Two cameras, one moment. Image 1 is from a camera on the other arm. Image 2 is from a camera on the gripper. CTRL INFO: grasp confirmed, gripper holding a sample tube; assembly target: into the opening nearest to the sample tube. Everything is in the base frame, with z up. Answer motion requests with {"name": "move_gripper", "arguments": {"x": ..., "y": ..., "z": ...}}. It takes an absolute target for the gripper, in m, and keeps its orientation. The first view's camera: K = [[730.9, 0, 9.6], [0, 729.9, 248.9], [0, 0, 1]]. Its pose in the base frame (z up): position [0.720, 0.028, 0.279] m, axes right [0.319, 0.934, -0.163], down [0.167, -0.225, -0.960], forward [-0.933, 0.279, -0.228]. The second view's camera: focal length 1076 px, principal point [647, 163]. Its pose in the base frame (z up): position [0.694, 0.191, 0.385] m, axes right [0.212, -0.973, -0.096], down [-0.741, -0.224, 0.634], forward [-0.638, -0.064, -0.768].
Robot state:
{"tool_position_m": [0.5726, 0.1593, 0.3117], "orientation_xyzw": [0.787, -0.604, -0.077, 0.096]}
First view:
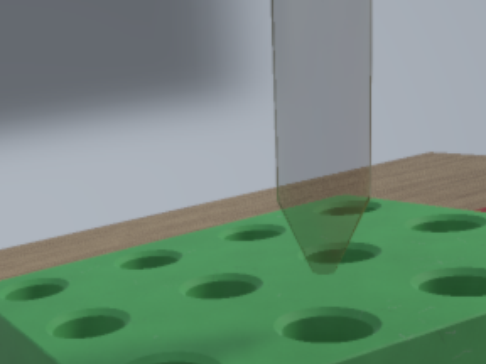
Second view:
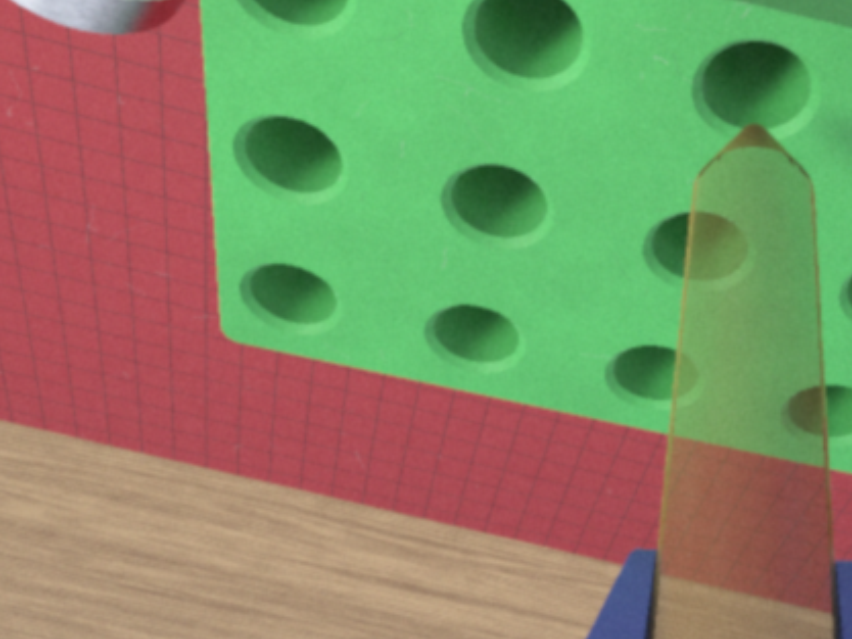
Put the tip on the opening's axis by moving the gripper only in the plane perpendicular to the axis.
{"name": "move_gripper", "arguments": {"x": 0.5723, "y": 0.1592, "z": 0.3117}}

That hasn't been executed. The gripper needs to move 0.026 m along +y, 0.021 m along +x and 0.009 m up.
{"name": "move_gripper", "arguments": {"x": 0.5936, "y": 0.1853, "z": 0.3207}}
